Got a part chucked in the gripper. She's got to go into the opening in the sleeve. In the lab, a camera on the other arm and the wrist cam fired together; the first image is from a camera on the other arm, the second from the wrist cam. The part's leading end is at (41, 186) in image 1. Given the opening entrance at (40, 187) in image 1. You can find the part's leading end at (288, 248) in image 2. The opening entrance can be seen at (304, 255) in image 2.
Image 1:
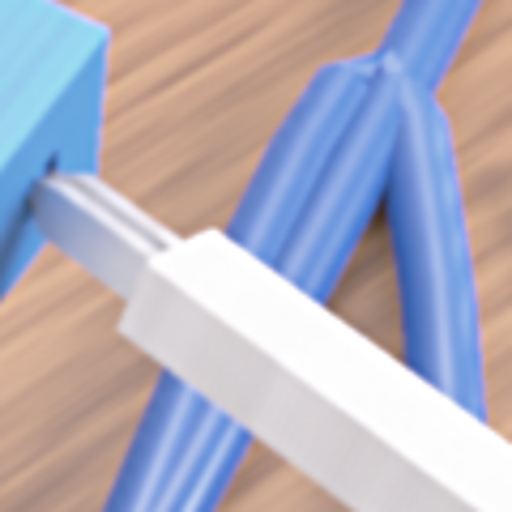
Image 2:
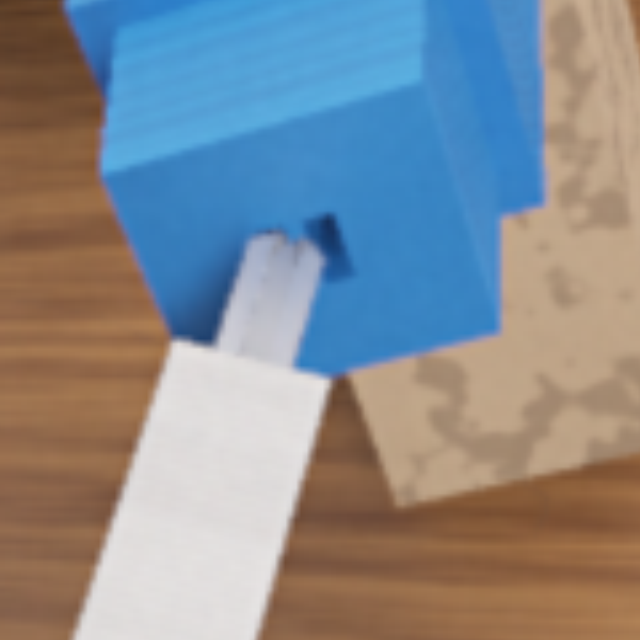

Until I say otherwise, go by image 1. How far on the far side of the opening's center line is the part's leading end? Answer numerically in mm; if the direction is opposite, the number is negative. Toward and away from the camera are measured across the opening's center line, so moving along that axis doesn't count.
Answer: -1.1

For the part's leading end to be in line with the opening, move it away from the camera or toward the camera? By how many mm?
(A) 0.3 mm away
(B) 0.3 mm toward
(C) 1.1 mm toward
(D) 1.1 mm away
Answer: D

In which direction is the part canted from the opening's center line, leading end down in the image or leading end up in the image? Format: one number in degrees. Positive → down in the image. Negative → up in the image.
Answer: -9

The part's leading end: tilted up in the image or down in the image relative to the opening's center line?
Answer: Up

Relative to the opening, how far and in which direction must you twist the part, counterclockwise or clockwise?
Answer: Twist it 28° counterclockwise.

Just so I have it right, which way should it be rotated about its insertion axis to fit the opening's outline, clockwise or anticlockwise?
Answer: Anticlockwise

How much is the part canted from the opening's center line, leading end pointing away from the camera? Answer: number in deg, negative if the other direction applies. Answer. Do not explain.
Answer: 6

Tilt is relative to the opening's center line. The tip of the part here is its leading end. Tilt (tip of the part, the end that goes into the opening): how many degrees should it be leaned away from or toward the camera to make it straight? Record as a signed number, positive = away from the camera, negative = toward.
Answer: -6°

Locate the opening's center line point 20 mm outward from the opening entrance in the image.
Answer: (312, 329)

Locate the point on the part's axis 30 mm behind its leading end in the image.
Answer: (413, 464)

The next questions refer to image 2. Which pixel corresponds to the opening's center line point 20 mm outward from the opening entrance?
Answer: (290, 545)

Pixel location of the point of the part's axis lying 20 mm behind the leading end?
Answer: (195, 548)

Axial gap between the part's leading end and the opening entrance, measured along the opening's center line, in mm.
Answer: 0.3 mm

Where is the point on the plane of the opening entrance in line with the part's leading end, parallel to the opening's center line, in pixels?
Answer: (288, 243)

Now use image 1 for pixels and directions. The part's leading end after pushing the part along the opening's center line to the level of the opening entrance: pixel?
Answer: (36, 184)

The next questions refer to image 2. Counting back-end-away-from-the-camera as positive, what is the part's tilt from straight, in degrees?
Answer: 3 degrees

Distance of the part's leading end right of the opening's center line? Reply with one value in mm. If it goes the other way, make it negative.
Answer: -0.8
